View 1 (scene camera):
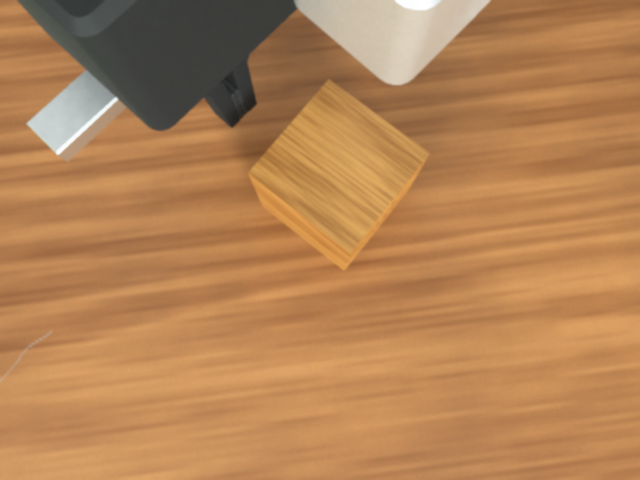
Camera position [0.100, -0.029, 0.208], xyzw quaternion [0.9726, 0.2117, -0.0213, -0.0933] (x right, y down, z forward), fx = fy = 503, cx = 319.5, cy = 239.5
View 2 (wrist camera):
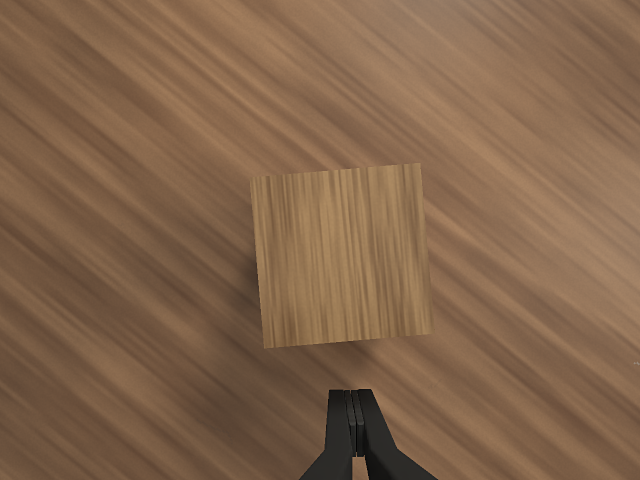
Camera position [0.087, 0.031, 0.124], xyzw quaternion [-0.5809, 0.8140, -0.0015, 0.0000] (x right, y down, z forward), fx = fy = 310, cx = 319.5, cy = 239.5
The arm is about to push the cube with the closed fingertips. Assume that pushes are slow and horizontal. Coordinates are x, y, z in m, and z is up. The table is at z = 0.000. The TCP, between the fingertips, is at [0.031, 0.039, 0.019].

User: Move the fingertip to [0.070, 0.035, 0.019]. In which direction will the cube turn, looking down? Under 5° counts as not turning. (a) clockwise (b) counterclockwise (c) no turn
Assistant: a

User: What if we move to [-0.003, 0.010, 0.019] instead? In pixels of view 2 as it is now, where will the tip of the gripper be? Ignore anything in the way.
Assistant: [462, 471]

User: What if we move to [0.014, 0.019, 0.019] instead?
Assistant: [422, 431]
